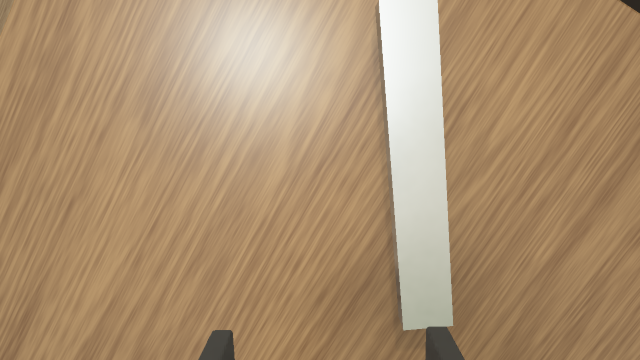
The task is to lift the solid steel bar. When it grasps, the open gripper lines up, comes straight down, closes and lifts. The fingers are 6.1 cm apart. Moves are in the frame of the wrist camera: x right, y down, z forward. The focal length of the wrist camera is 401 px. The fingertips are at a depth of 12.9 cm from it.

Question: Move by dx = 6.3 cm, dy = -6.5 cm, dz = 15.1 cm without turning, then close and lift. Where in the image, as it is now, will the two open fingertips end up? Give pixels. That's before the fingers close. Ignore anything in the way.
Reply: [371, 170] and [459, 168]

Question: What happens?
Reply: It's held firmly, and lifts cleanly.
